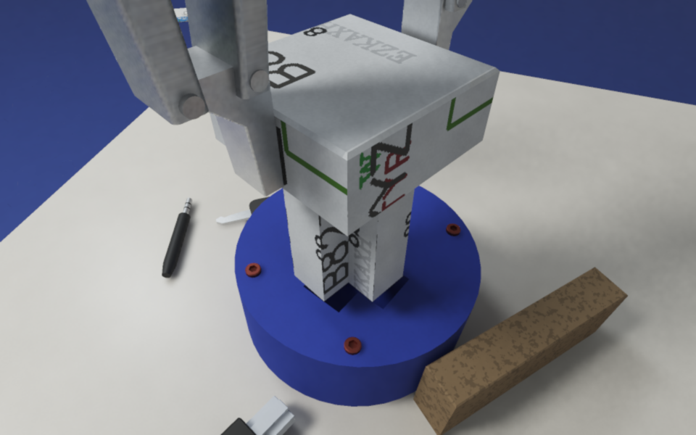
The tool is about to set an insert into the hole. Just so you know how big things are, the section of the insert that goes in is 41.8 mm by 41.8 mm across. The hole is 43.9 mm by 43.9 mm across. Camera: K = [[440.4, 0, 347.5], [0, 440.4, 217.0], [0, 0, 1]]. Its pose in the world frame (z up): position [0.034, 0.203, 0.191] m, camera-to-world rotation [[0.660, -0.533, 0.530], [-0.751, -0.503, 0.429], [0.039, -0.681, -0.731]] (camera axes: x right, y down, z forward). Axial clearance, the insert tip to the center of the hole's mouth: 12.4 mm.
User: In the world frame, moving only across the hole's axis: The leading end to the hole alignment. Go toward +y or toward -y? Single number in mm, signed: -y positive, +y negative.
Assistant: -1.6
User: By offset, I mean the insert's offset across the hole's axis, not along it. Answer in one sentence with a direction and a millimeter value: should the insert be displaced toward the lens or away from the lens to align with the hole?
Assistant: It should be displaced 5.9 mm away from the lens.
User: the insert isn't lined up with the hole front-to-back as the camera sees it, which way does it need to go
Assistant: back, away from the camera
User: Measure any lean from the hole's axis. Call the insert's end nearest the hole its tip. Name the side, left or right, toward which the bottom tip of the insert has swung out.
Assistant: right
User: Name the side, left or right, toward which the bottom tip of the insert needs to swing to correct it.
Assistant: left
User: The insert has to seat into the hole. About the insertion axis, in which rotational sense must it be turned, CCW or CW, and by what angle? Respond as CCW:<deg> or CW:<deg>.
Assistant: CCW:7
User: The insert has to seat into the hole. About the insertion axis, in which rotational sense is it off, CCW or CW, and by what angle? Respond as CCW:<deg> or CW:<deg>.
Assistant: CW:7
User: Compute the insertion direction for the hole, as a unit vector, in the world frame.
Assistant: [0.00, 0.00, -1.00]
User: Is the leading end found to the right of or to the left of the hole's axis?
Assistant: left
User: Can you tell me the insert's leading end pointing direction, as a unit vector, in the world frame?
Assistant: [-0.02, -0.07, -1.00]
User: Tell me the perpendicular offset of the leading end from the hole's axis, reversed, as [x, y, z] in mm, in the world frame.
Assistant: [6.2, 1.6, 0.0]
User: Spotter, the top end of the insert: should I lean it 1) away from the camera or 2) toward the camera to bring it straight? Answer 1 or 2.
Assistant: 2
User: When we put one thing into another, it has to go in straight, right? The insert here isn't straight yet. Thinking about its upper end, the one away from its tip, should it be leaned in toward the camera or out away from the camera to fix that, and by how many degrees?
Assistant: In toward the camera, 3 degrees.
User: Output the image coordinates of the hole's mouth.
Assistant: (354,265)
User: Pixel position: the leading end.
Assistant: (348,258)
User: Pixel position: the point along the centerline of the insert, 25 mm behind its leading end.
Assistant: (348,212)
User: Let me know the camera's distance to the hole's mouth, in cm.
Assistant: 19.0 cm
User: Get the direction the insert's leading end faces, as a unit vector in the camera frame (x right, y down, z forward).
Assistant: [0.00, 0.72, 0.69]
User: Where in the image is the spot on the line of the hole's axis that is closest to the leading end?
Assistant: (355,247)
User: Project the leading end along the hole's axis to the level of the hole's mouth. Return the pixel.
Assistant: (347,276)
